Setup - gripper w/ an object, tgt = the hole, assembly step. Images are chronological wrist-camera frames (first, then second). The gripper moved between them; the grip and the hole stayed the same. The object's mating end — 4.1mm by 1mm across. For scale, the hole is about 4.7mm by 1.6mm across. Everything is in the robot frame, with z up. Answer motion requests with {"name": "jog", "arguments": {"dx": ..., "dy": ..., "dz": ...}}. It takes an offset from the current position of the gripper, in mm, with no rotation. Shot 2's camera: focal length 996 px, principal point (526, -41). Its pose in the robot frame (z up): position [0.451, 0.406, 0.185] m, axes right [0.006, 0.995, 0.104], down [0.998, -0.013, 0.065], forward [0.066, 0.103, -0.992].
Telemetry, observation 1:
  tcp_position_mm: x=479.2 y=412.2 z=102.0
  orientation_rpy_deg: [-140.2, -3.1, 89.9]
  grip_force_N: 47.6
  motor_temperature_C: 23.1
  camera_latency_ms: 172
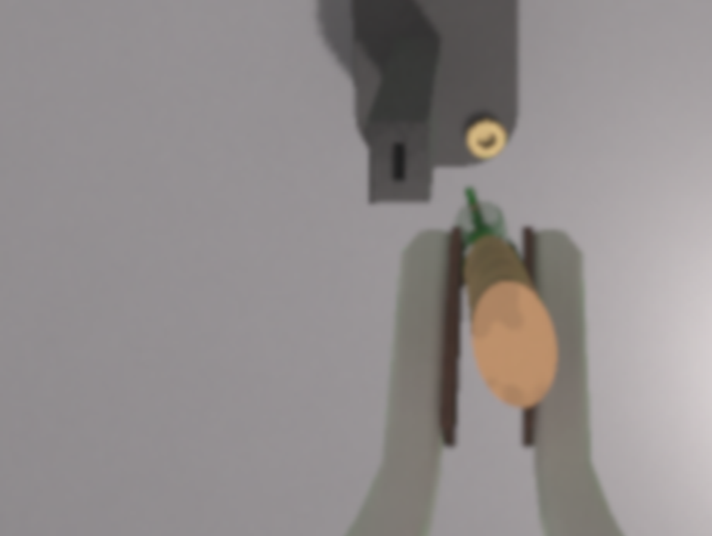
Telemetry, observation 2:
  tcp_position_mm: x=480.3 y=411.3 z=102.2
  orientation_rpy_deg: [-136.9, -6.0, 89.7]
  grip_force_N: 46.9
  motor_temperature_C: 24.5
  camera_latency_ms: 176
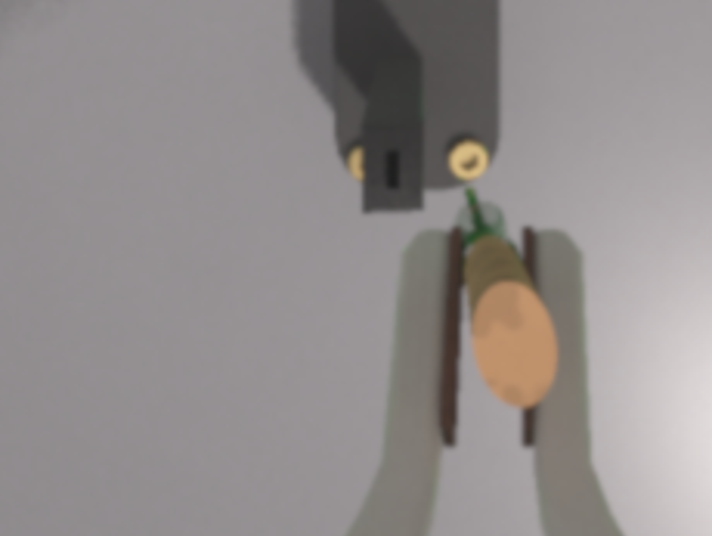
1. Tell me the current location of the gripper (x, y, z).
x=480.3 y=411.3 z=102.2
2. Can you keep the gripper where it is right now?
{"name": "jog", "arguments": {"dx": 0.0, "dy": 0.0, "dz": 0.0}}
